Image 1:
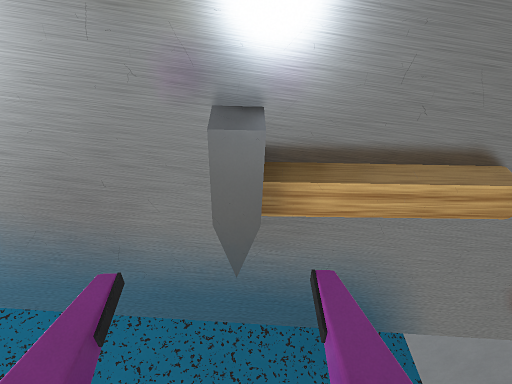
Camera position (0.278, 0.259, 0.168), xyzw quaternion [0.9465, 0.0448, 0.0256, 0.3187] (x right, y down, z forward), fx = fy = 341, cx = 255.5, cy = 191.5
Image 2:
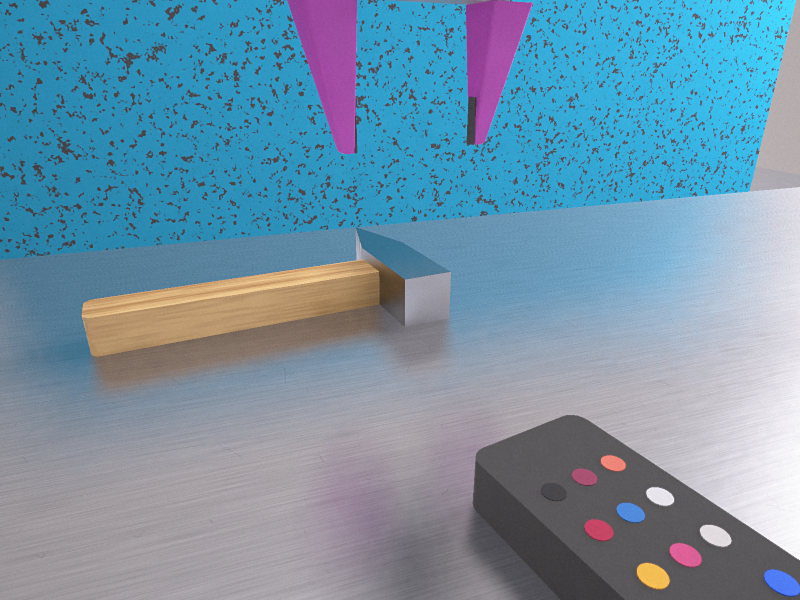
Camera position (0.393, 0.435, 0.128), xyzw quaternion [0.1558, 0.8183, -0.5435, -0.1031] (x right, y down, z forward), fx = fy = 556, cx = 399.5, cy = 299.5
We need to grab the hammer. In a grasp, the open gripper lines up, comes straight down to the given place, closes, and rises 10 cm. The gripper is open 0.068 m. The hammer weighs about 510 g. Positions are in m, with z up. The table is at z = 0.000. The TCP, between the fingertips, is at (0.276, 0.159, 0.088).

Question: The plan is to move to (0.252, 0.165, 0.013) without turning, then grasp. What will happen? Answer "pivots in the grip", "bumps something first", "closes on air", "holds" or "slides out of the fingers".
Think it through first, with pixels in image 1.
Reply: Open fingertips: (115, 152) and (246, 151)
Their height above the table: 0.013 m
Way in: a finger hits the hammer at (246, 169).
Answer: bumps something first

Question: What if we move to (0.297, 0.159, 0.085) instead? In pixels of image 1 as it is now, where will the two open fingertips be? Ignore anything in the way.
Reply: (181, 274) and (363, 271)

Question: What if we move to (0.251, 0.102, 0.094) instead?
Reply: (78, 368) and (232, 365)
